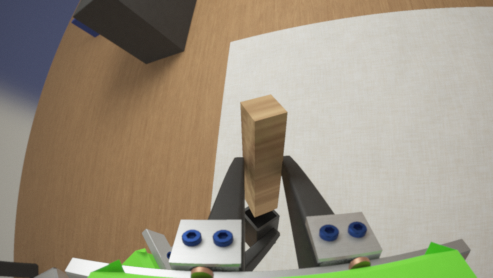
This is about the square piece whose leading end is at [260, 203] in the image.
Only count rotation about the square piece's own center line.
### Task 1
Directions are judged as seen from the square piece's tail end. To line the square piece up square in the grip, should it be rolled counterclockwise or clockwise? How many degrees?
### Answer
22 degrees clockwise
